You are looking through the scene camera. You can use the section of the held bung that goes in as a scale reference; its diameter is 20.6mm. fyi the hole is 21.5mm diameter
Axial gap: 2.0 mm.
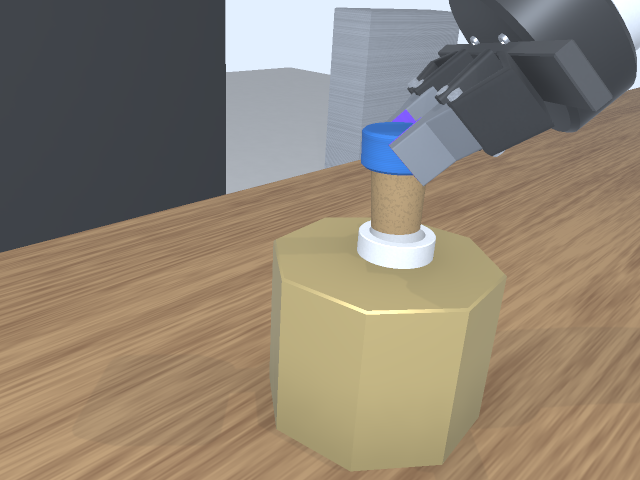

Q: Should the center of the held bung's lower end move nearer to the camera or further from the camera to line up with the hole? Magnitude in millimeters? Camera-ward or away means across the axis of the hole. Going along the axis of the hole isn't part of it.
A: Nearer, 0.9 mm
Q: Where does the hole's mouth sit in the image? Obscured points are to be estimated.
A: [397, 232]
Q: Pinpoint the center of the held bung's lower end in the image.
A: [395, 226]
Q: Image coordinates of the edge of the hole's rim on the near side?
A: [396, 242]
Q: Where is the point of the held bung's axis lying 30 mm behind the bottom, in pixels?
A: [400, 149]
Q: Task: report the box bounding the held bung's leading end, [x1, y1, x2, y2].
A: [371, 217, 420, 234]
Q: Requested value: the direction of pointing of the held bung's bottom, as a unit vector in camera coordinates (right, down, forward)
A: [-0.02, 0.93, 0.37]
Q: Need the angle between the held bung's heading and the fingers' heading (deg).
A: 48 degrees
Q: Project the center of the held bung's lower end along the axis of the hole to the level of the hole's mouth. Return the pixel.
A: [394, 230]
